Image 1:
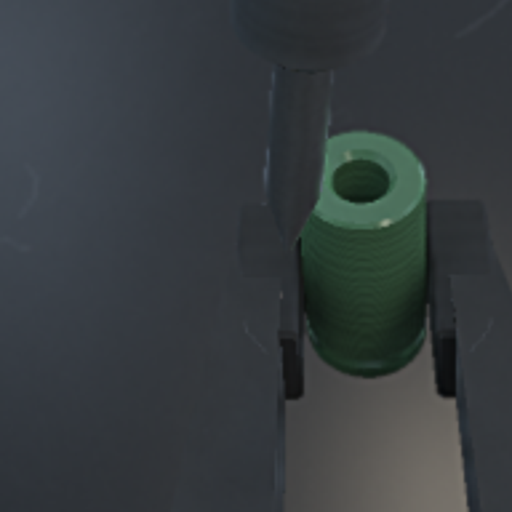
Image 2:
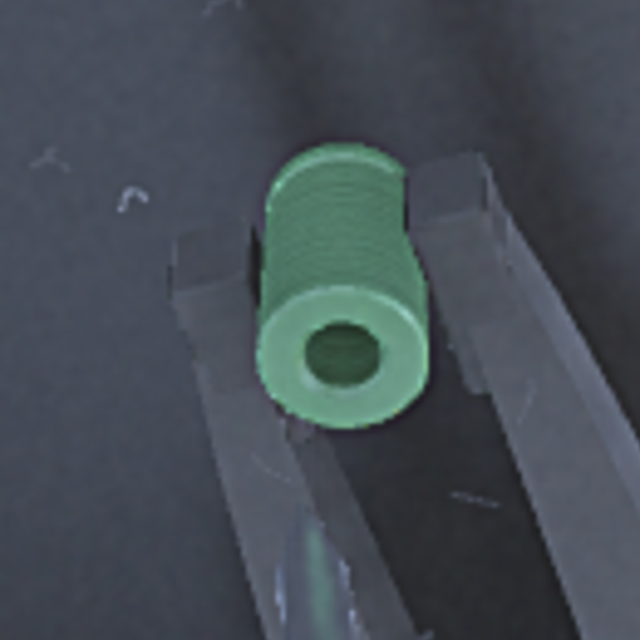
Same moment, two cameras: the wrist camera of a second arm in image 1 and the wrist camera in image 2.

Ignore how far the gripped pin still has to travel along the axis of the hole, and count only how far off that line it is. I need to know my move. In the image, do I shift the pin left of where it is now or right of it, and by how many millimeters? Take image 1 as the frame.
Right of it, 8.0 mm
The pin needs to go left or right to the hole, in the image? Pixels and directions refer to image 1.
Right
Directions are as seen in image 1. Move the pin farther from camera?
Yes
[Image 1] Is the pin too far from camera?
No
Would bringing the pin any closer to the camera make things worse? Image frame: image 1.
Yes
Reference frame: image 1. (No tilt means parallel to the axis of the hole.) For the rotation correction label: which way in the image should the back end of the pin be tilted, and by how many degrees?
Left, 7°
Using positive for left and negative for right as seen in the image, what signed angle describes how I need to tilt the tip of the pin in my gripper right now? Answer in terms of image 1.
-7°
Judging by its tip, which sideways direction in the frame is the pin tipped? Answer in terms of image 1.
Left
